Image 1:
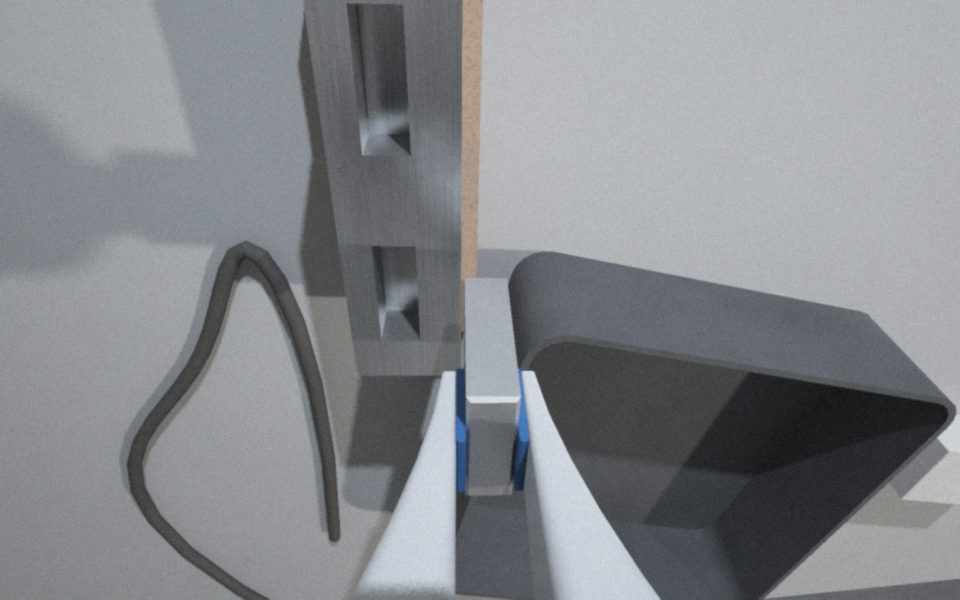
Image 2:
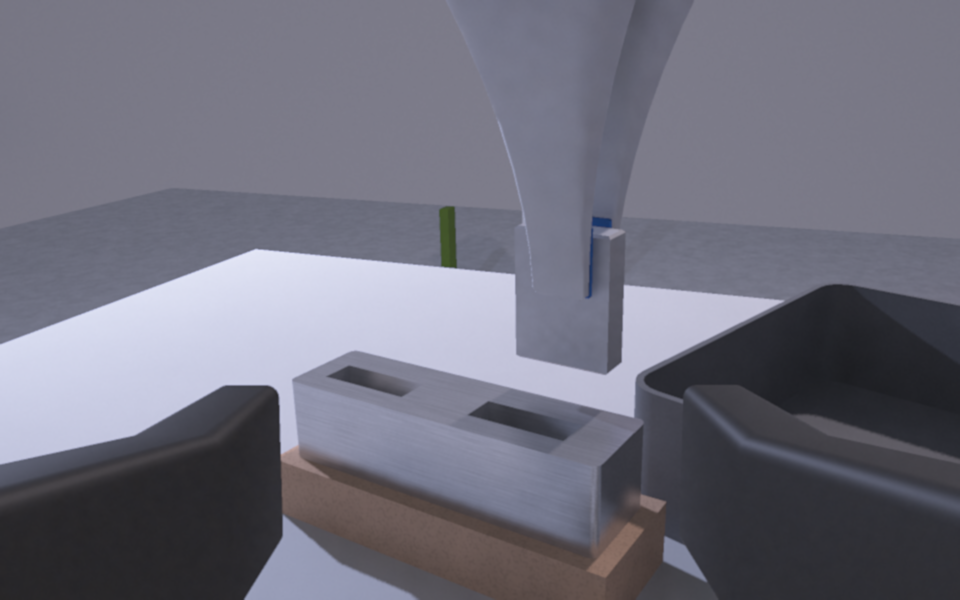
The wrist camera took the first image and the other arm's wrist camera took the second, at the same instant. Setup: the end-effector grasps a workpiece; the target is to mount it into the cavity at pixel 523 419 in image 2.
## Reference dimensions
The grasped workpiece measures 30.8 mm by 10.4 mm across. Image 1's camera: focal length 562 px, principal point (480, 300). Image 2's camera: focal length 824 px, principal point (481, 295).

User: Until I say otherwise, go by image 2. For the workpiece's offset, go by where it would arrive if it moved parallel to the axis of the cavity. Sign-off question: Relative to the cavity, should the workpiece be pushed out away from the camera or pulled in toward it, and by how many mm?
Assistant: In toward the camera, 19.7 mm
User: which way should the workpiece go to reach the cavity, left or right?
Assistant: left
